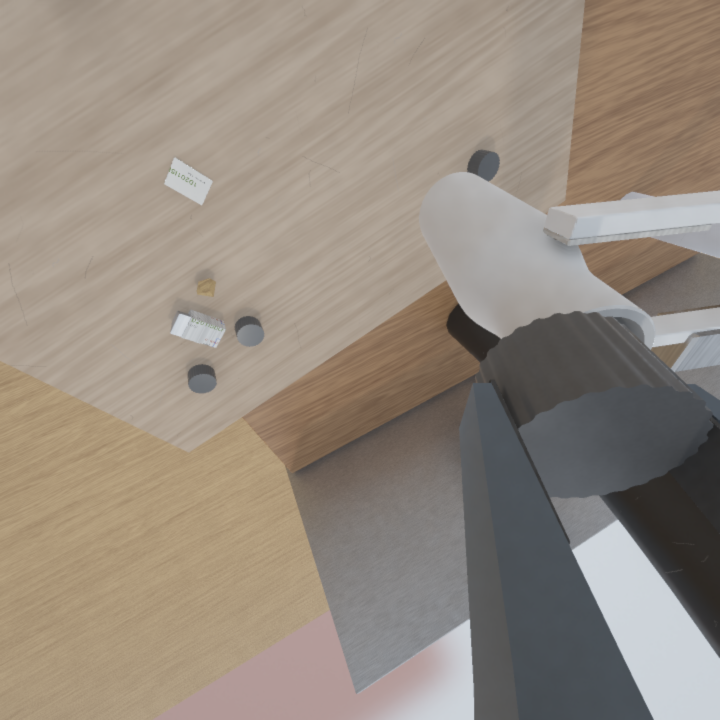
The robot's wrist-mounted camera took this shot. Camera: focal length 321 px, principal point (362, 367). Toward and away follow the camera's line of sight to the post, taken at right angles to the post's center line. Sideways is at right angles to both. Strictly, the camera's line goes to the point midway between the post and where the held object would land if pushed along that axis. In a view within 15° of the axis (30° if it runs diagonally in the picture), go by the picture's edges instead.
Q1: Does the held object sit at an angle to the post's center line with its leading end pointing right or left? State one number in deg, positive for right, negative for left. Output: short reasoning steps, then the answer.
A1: Leading end at (549, 374)
10 mm back along its center line: (570, 409)
If it were straight, that would be at (574, 408)
The difference has a component of 3.4 px left
At about 5.72 px/mm, that's 3.4 / 5.72 = 0.6 mm
Its rear end leans asin(0.6 / 10) = 3° that way, so its leading end points right
=> 3

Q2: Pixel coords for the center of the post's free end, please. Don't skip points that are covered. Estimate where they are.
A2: (590, 358)

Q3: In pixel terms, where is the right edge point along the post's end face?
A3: (651, 323)

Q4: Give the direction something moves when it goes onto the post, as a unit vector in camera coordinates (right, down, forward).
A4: [-0.02, -0.63, 0.78]

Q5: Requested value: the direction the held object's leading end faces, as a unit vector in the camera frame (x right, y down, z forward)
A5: [0.04, -0.65, 0.76]

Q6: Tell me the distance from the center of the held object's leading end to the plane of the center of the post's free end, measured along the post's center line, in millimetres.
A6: 3.0 mm

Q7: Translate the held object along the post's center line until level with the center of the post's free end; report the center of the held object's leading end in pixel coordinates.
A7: (543, 366)
